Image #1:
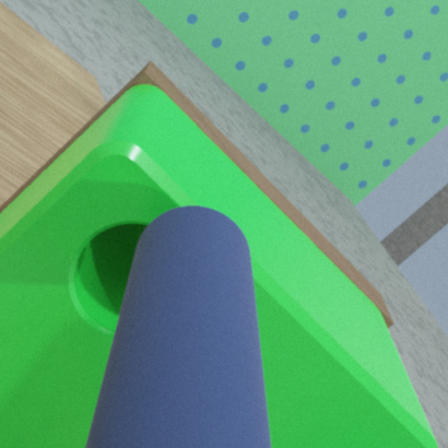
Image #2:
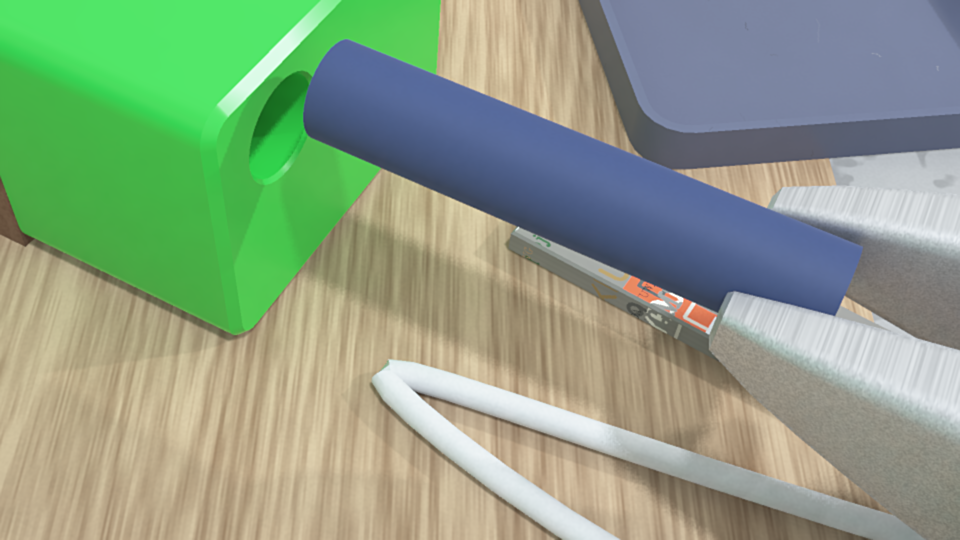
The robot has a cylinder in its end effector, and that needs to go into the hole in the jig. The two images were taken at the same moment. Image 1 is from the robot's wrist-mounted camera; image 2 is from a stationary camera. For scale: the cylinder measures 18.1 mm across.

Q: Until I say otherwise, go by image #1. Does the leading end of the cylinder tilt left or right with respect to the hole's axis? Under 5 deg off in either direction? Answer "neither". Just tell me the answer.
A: neither
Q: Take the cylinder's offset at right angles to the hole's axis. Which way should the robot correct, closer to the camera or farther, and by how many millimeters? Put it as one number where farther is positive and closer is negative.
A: +9.5 mm
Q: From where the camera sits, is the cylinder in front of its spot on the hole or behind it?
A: in front
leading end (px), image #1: [193, 260]
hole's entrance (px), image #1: [133, 282]
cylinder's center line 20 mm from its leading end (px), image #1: [188, 318]
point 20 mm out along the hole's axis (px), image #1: [120, 338]
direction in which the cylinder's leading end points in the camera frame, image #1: [0.00, -0.23, 0.97]
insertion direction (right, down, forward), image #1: [0.00, -0.23, 0.97]
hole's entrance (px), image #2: [283, 128]
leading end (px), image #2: [331, 89]
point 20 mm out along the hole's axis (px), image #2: [379, 169]
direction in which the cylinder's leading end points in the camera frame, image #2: [-0.89, -0.40, 0.23]
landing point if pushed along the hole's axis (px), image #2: [284, 69]
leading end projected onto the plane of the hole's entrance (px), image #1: [194, 238]
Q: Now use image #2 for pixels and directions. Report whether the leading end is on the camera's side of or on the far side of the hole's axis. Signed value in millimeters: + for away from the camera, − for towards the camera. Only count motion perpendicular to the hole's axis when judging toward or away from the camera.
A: -8.8
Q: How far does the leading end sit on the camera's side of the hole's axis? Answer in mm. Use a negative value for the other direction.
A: 8.8
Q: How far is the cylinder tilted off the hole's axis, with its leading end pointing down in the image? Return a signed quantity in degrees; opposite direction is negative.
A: 0
